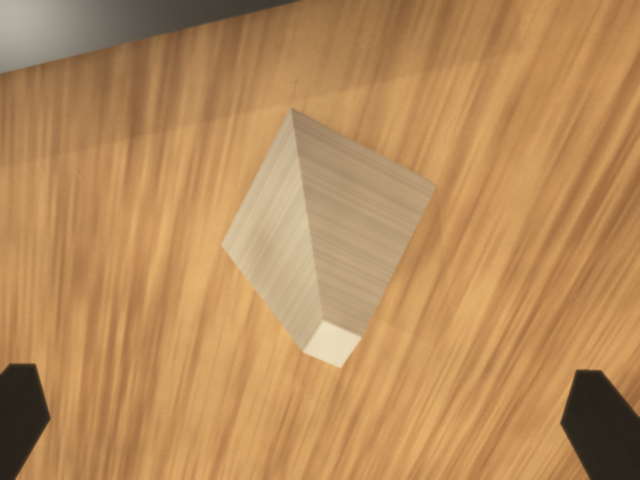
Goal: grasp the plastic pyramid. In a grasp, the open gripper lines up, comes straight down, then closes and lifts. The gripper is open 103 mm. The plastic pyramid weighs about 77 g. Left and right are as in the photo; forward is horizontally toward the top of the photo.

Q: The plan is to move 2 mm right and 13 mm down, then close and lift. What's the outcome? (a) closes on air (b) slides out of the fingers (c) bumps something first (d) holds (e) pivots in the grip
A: a
